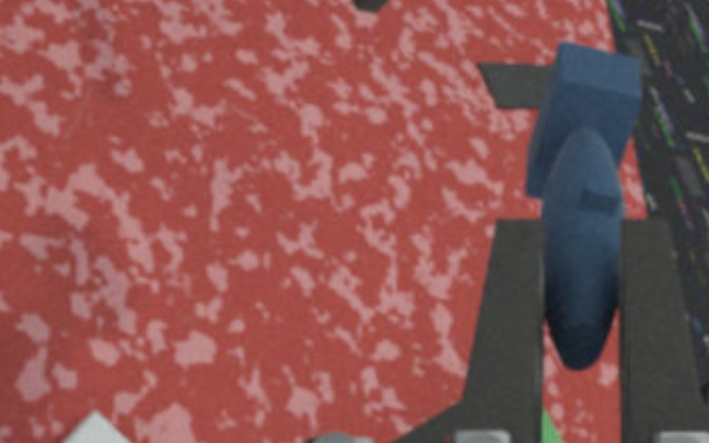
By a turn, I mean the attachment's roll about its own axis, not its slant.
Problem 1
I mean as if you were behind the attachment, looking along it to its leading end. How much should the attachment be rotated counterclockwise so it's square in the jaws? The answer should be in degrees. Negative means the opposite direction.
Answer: +15
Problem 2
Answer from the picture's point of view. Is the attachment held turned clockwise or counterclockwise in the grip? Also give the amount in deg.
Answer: 15° clockwise
